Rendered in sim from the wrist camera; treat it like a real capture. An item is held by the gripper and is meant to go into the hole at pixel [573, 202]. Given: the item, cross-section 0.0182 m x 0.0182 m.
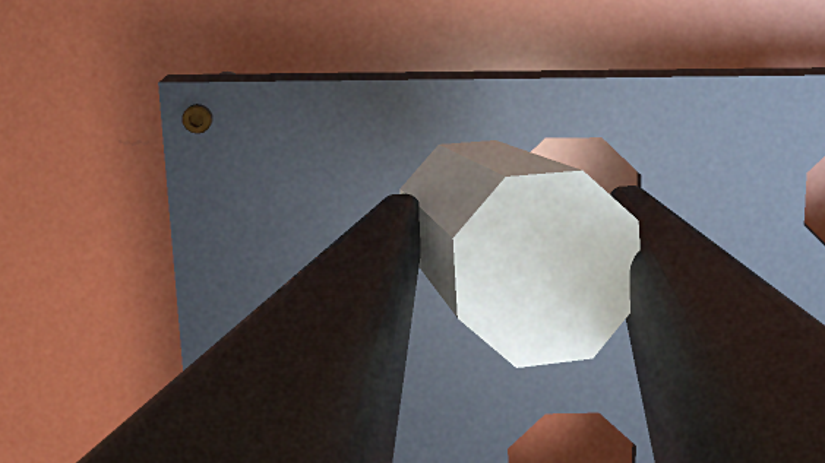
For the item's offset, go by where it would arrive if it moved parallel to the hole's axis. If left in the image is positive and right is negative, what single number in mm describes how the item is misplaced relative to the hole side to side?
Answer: +14.5 mm
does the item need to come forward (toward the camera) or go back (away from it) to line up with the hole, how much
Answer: back, 9.1 mm
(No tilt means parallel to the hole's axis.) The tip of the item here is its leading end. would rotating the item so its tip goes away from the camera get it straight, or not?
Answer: no
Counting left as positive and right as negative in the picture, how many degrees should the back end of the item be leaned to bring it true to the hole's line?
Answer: 12°
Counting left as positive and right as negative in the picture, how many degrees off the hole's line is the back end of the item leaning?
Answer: -12°
